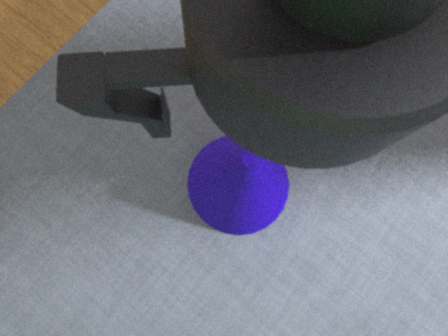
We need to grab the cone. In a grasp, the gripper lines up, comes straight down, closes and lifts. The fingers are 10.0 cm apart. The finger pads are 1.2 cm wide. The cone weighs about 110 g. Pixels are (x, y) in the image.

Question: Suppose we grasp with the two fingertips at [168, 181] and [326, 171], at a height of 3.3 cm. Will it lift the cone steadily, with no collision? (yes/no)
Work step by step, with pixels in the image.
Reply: Way in: clear.
The fingers overlap it by 4.3 cm from their tips.
Width at the pads: 4.4 cm
Once gripped, the pads press on it about 25° from head-on.
Weight: about 110 g
Center of mass: [240, 178], 0.1 cm horizontally from the middle of where it's gripped
The pads can hold that.
Answer: yes
